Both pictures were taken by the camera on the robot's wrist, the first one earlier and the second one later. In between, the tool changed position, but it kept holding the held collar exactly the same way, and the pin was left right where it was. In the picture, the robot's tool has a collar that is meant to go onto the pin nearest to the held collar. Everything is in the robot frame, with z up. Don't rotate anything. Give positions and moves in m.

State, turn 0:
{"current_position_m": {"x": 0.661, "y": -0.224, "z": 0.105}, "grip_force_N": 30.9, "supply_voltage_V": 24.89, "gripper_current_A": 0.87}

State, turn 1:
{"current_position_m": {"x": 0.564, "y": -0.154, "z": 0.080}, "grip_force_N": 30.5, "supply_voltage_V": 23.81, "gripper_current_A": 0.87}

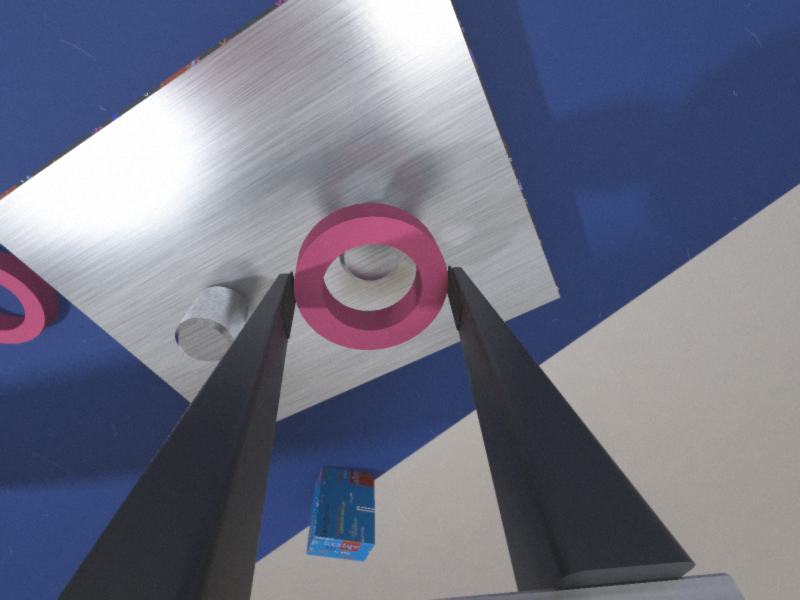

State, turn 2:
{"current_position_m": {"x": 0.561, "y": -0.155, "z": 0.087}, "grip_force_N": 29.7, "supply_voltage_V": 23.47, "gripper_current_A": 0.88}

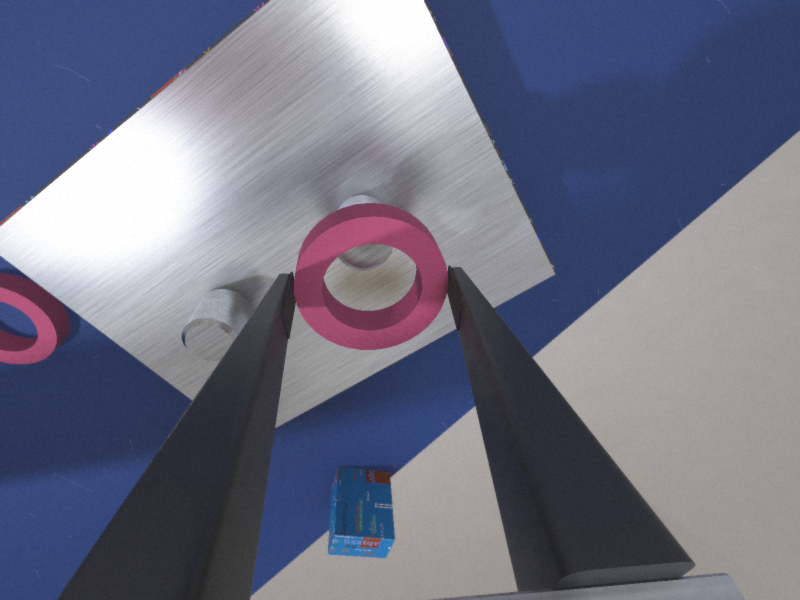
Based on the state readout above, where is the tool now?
{"x": 0.561, "y": -0.155, "z": 0.087}

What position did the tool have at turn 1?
{"x": 0.564, "y": -0.154, "z": 0.080}

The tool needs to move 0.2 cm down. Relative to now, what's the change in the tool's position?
{"x": 0.000, "y": 0.000, "z": -0.002}
